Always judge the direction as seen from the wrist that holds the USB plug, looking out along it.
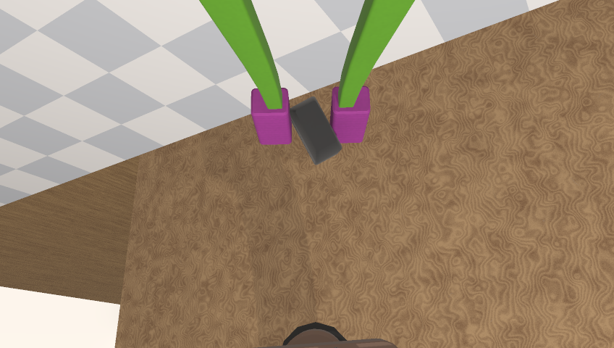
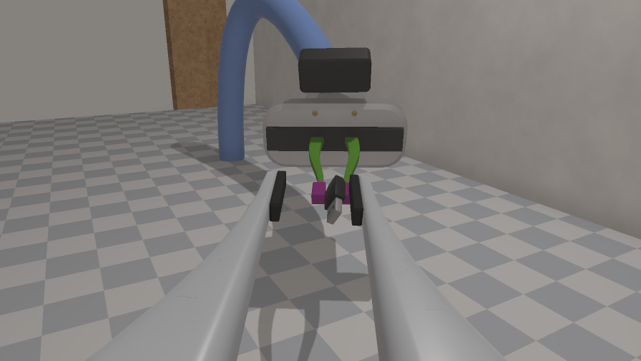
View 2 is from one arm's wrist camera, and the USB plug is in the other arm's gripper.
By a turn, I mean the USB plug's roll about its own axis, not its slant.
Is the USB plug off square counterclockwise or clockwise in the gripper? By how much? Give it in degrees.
27 degrees counterclockwise

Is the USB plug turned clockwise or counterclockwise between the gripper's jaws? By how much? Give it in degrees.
27 degrees counterclockwise

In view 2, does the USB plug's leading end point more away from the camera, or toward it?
toward

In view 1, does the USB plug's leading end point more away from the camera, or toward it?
away
